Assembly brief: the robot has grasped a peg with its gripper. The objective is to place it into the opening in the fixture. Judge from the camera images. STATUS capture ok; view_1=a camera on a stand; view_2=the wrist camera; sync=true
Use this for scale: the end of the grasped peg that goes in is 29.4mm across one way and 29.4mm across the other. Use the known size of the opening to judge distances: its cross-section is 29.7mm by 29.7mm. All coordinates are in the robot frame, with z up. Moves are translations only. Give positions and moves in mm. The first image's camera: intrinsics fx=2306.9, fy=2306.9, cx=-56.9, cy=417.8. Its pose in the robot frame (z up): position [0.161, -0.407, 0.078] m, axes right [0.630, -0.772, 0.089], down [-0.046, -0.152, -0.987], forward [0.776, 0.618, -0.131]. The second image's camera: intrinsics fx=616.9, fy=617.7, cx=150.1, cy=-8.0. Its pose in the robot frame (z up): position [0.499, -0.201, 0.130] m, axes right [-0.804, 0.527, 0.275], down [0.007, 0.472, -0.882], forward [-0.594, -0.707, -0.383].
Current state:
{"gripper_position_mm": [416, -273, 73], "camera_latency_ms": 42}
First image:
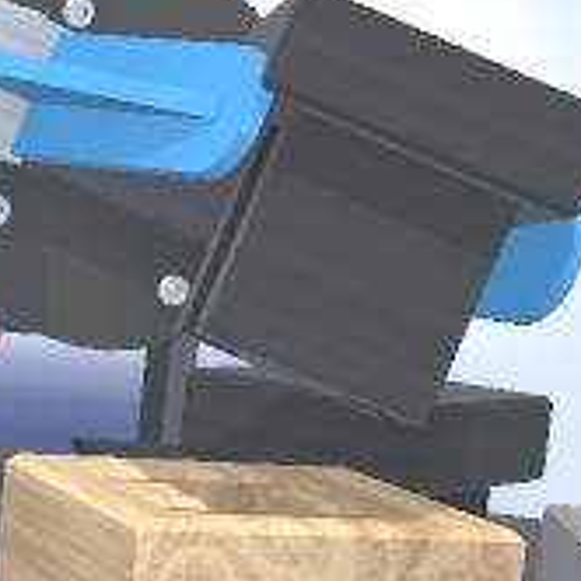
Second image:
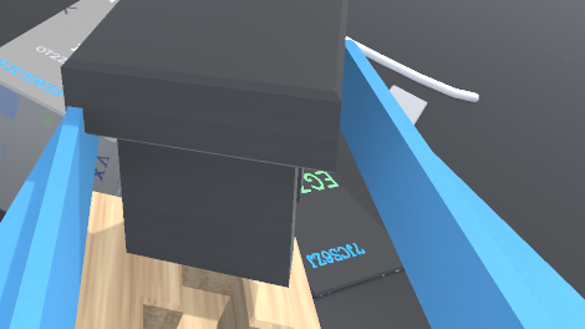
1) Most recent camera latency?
42 ms

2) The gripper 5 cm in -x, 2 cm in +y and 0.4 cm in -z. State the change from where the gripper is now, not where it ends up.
[-50, 20, -4]
